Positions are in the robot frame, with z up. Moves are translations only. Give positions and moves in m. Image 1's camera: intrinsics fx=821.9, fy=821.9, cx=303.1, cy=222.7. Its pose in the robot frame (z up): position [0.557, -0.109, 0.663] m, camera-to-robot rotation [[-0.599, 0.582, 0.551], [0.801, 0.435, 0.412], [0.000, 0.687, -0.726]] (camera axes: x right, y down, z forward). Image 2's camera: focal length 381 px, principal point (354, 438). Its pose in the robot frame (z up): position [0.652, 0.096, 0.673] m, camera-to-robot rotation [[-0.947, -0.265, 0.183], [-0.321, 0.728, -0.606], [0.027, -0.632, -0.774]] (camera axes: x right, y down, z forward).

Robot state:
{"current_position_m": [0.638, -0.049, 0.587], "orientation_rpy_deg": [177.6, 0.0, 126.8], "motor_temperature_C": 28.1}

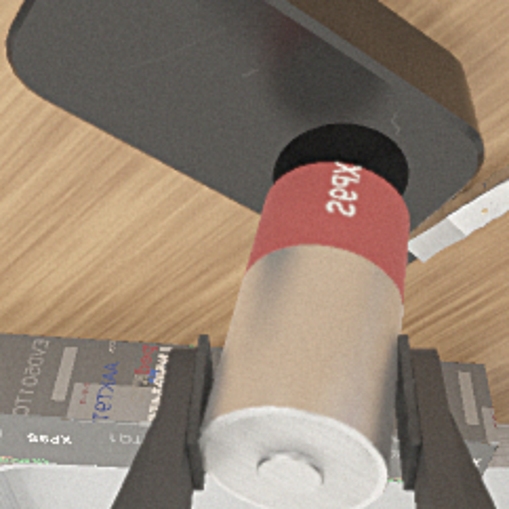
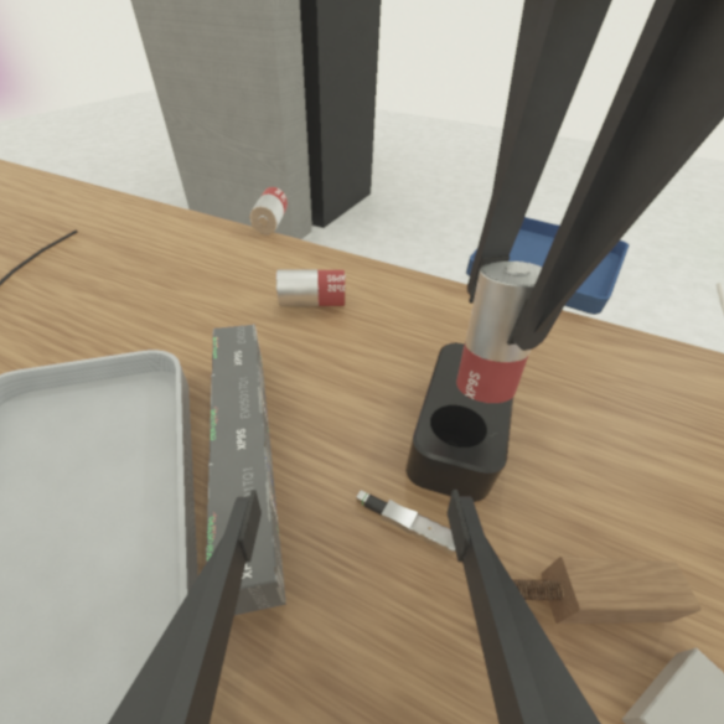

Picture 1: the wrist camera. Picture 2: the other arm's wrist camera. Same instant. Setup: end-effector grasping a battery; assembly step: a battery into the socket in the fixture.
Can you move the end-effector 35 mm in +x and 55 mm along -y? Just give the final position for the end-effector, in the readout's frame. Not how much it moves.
[0.673, -0.104, 0.587]
